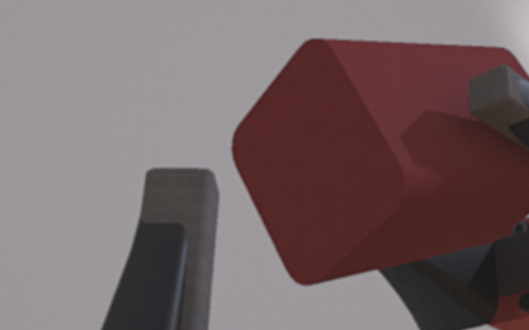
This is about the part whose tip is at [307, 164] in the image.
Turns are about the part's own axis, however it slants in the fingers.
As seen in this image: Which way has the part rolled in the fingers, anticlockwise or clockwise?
anticlockwise

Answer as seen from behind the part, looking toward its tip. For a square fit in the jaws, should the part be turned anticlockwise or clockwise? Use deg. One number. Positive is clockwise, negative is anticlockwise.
-17

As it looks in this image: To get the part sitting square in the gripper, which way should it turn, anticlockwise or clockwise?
clockwise
